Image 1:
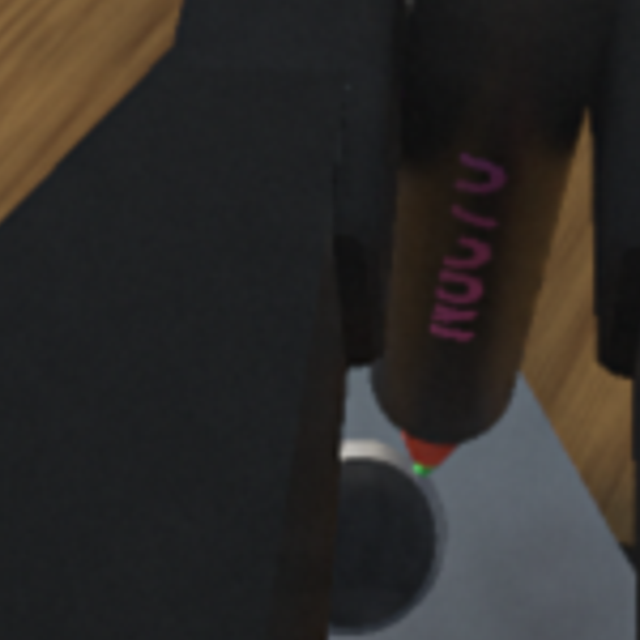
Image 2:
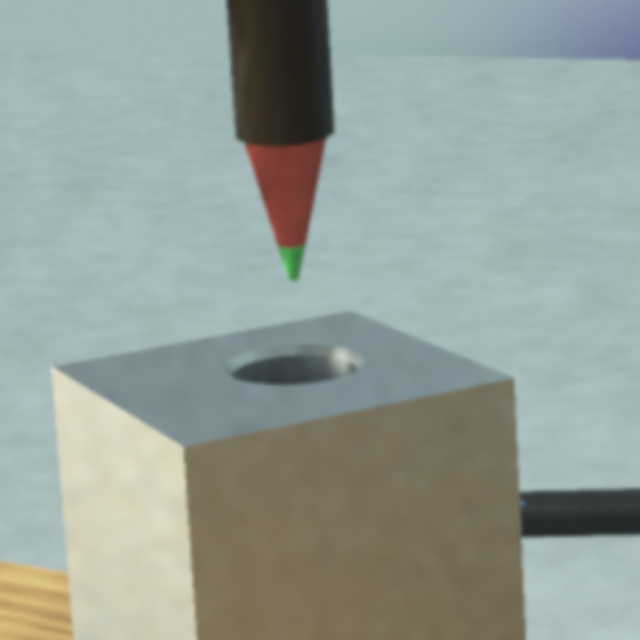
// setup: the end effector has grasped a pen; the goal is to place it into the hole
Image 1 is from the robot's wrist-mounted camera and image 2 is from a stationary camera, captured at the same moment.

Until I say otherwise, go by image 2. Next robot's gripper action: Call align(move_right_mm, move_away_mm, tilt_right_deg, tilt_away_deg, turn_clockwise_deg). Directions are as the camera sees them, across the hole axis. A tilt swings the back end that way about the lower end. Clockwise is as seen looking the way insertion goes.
align(-0.5, 5.4, 0, 5, 0)
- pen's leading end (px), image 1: (424, 470)
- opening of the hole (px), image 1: (353, 534)
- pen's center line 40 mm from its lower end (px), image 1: (486, 139)
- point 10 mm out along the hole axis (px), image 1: (346, 476)
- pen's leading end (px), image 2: (293, 279)
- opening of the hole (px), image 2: (294, 364)
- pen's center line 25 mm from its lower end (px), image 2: (278, 21)
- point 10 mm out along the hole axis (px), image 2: (288, 264)
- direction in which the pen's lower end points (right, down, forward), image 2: [0.08, 0.96, 0.27]
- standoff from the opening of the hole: 9.8 mm
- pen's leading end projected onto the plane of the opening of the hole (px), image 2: (300, 379)
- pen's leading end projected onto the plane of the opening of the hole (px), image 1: (426, 527)
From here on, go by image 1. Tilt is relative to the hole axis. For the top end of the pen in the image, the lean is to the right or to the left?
right
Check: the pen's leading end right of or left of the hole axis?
right
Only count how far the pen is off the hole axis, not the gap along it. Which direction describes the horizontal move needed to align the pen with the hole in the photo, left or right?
Left
